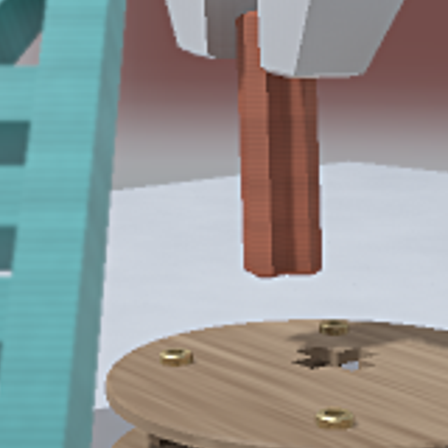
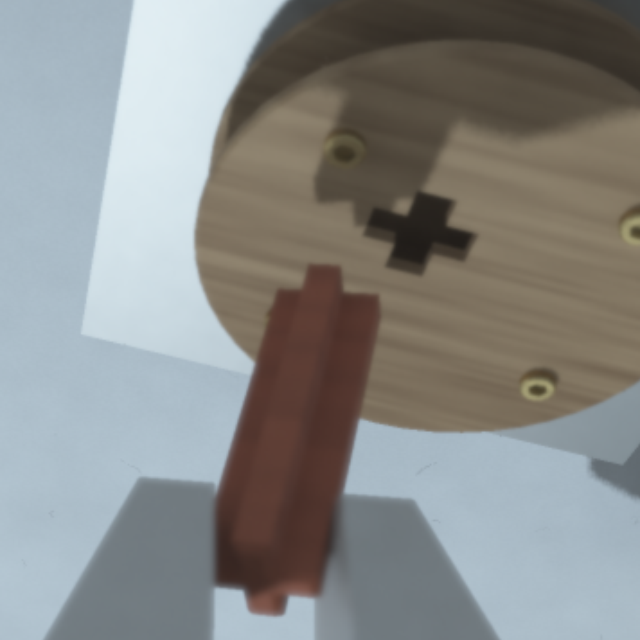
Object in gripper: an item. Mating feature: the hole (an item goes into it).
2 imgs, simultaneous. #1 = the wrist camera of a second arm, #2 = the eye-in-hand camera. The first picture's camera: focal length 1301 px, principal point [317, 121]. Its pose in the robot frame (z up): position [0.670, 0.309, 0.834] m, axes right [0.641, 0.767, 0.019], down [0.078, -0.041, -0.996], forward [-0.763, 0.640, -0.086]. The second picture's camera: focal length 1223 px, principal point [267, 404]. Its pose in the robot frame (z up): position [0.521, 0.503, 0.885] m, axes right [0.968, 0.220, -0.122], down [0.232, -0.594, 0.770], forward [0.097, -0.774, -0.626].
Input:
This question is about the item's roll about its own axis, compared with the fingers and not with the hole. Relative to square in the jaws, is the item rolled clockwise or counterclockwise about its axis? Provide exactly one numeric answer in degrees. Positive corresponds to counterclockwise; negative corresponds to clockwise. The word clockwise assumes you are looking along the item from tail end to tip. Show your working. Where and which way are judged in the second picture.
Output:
Across its tip, its midline runs from [286, 296] to [374, 301]
Square in the fingers, that would run from [286, 287] to [373, 309]
So it's rolled about 15° counterclockwise
Final answer: 15

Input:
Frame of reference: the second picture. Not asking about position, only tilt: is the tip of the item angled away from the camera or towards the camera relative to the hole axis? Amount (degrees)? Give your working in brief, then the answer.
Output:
Tip at [330, 298]
30 mm back along its center line: [269, 538]
If it were straight, that would be at [299, 549]
The difference has a component of 6.0 px towards the camera
At about 6.34 px/mm, that's 6.0 / 6.34 = 0.9 mm
Its tail end leans asin(0.9 / 30) = 2° that way, so its tip points away from the camera
Final answer: Away, 2°

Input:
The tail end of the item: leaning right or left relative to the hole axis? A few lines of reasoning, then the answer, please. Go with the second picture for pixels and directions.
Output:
Tip at [330, 298]
30 mm back along its center line: [269, 538]
If it were straight, that would be at [299, 549]
The difference has a component of 30.5 px left
At about 11.67 px/mm, that's 30.5 / 11.67 = 2.6 mm
Its tail end leans asin(2.6 / 30) = 5° that way, so its tip points right
Final answer: Left

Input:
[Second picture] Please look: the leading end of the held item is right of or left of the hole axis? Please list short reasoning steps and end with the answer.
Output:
Tip at [330, 298], hole at [419, 235]
Gap along the axis ≈ 10.0 mm
Pushed straight in, it lands at [338, 231]
Its miss has a component of 81.2 px left
Scale that way ≈ 9.48 px/mm
Offset = 81.2 / 9.48 = 8.6 mm
Final answer: Left

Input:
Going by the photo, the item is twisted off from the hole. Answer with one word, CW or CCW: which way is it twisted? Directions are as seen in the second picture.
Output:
CCW
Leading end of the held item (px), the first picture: [283, 273]
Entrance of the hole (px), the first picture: [335, 358]
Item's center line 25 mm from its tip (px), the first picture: [277, 85]
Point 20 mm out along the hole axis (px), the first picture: [338, 205]
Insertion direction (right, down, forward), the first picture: [-0.02, 1.00, 0.09]
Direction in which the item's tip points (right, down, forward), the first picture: [0.03, 1.00, 0.01]
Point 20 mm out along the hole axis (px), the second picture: [410, 378]
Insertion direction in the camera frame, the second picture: [0.12, -0.77, 0.63]
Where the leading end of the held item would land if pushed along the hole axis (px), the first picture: [281, 347]
